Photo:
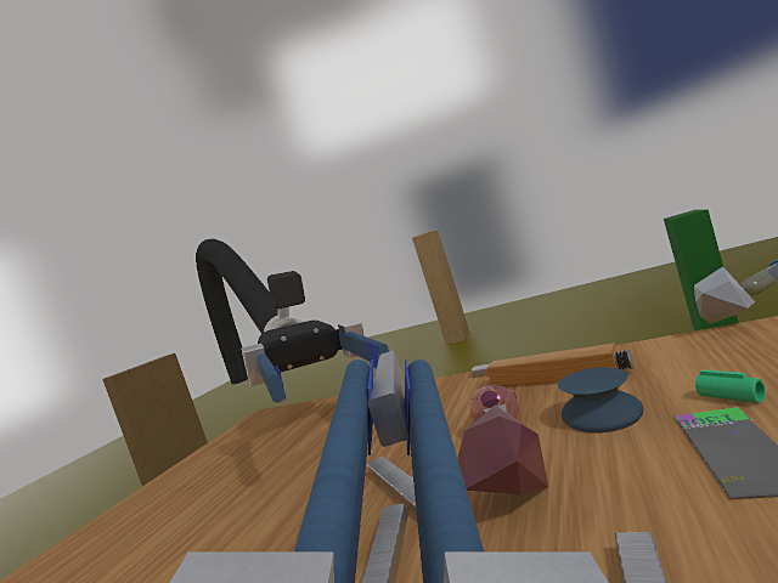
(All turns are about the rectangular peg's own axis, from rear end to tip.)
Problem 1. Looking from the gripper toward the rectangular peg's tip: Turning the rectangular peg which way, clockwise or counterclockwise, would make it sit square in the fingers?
Clockwise
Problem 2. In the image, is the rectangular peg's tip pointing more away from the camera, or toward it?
Away
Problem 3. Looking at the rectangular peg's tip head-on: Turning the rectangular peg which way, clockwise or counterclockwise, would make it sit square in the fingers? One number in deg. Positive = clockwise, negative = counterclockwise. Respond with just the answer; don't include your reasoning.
-18
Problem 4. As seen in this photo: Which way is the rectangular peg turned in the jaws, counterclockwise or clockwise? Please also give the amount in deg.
18° counterclockwise
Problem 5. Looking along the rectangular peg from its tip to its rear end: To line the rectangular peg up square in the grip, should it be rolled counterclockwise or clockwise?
Counterclockwise
